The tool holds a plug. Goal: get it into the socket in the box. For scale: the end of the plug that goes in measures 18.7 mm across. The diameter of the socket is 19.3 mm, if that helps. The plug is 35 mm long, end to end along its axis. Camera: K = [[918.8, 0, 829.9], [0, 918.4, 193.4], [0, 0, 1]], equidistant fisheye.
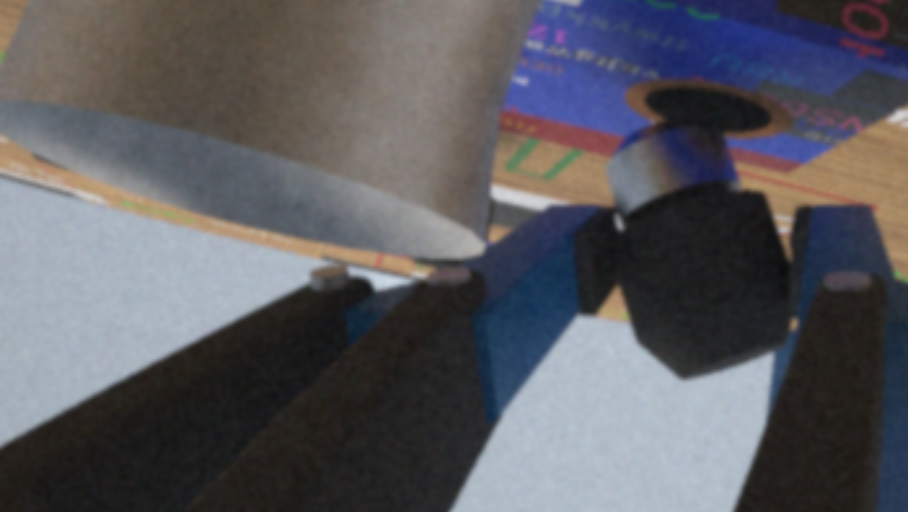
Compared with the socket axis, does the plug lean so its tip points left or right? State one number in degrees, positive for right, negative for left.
-25.9
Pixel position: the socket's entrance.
(708, 110)
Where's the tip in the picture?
(659, 137)
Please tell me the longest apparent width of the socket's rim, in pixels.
130
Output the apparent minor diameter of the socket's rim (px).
42
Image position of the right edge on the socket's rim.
(772, 121)
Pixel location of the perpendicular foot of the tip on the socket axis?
(703, 138)
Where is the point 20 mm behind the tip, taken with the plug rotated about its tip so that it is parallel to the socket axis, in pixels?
(638, 268)
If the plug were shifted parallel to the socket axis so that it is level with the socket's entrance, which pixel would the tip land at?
(664, 110)
